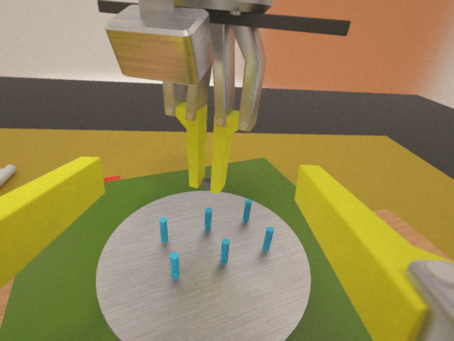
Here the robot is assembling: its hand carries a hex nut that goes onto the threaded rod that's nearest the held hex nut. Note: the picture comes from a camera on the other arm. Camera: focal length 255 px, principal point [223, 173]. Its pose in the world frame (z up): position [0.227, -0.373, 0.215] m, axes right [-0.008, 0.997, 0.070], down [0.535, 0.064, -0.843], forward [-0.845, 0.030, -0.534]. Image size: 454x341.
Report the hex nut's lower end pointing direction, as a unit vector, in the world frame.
[0.00, 0.00, -1.00]
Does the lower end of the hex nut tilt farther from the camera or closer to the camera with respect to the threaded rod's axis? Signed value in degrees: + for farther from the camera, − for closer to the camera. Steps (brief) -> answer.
Lower end at [208, 185]
10 mm back along its center line: [208, 175]
If it were straight, that would be at [208, 175]
The difference has a component of 0.0 px farther from the camera
At about 0.72 px/mm, that's 0.0 / 0.72 = 0.0 mm
Its rear end leans asin(0.0 / 10) = 0° that way
Final answer: 0
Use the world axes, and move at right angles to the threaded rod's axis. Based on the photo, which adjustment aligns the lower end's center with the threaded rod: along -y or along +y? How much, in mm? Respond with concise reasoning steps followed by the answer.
Move right ≈ 1.3 mm, along [-0.03, 1.00, 0.00]
Move farther from the camera ≈ -0.5 mm, along [-1.00, -0.03, 0.00]
y: 1.3 × 1.0 + -0.5 × -0.03 = 1.3 mm
Final answer: 1.3 mm +y
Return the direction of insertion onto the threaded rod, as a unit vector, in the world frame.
[0.00, 0.00, -1.00]
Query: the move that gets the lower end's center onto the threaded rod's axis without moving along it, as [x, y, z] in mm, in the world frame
[0.5, 1.3, 0.0]
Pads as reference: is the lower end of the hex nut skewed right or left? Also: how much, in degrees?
Unclear from this view: probably between 17° left and 20° right. A closer look or another angle would help.
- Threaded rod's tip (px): [208, 209]
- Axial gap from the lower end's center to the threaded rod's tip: 23.5 mm
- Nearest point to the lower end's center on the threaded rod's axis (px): [209, 186]
